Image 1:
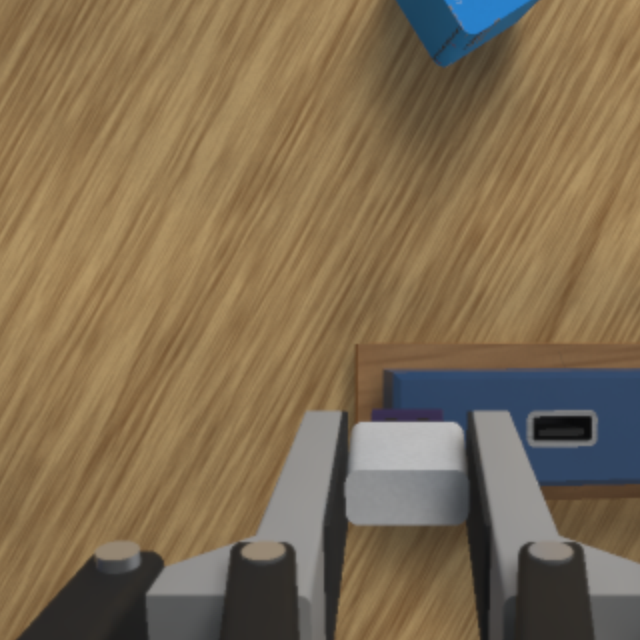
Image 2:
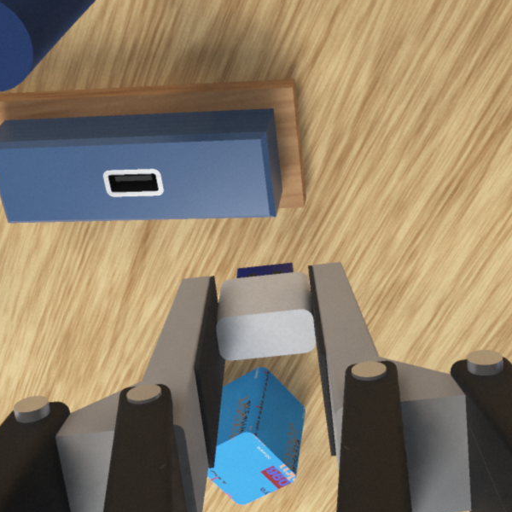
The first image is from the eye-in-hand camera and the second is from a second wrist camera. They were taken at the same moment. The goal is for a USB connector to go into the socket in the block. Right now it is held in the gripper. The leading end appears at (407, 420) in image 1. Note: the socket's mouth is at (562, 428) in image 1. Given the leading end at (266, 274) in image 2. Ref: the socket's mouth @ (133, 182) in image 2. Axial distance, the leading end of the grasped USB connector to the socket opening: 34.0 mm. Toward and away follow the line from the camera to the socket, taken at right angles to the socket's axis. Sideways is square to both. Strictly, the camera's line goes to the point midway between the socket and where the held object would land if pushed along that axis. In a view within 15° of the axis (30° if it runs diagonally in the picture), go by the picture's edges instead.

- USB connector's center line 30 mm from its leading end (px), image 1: (407, 491)
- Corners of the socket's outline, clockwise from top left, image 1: (532, 416), (591, 415), (591, 440), (532, 441)
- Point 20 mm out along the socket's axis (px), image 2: (110, 223)
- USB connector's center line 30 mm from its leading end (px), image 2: (266, 329)
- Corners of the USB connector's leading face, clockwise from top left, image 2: (237, 267), (292, 262), (294, 281), (239, 287)
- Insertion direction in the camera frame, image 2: [0.14, -0.52, 0.84]
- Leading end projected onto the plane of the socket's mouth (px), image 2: (284, 197)
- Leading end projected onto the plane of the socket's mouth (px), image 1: (379, 404)

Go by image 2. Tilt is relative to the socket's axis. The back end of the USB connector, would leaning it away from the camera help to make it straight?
Yes

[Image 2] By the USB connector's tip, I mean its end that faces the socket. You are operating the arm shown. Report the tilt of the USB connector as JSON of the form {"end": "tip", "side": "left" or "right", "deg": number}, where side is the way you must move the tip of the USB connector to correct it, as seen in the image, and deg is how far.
{"end": "tip", "side": "right", "deg": 2}

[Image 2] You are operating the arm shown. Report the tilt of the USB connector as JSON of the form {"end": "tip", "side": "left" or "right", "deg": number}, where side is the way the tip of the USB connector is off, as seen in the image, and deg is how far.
{"end": "tip", "side": "left", "deg": 2}
